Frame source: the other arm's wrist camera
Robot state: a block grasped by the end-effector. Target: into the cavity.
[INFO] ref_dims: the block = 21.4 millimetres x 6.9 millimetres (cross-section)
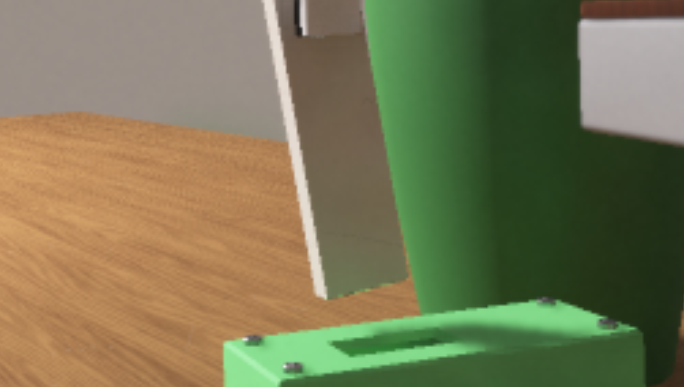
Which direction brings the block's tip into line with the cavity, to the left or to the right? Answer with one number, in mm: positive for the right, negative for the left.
7
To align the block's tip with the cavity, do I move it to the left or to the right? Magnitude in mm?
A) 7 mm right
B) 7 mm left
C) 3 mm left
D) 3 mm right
A
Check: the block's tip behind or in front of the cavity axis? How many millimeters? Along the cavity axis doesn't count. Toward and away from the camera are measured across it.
Hard to tell from this view: somewhere between 9 mm behind and 19 mm behind. I'd look again from closer, or from another side.
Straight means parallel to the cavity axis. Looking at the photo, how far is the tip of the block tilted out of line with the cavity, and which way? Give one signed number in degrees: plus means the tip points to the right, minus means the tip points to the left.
8°
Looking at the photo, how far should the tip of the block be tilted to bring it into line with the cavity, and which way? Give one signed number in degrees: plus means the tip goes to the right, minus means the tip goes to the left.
-8°
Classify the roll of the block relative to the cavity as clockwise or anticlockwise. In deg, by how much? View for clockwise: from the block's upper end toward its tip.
0 degrees
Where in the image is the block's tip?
x=362, y=288
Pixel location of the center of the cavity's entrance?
x=395, y=341
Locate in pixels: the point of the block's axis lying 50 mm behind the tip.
x=325, y=81
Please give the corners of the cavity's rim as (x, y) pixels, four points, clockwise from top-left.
x=336, y=343, x=433, y=330, x=454, y=340, x=354, y=353
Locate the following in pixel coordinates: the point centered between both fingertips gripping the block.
x=317, y=35
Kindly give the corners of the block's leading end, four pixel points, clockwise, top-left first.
x=316, y=296, x=396, y=275, x=409, y=279, x=327, y=300
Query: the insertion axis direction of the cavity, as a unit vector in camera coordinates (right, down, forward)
[0.05, 1.00, 0.03]
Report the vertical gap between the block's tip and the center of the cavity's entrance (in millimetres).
9 mm
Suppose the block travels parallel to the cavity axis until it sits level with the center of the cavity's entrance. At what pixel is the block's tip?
x=364, y=324
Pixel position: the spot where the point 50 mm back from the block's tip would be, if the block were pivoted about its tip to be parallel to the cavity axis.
x=353, y=78
